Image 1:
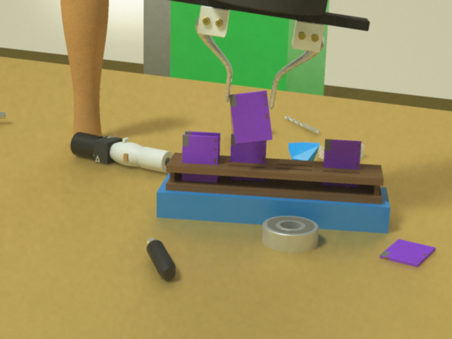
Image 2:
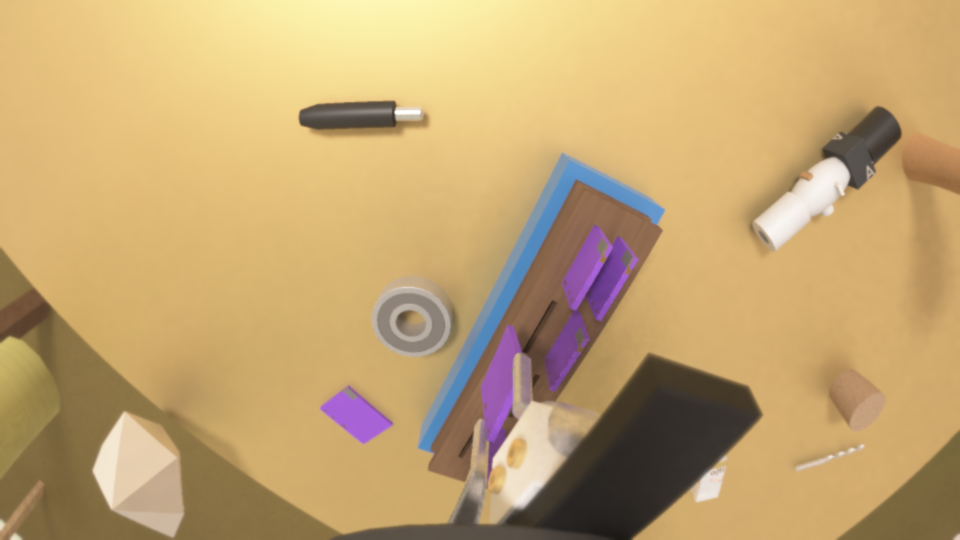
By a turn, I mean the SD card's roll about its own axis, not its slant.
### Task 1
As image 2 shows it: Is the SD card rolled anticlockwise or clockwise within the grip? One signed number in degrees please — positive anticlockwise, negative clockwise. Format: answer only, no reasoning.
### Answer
0
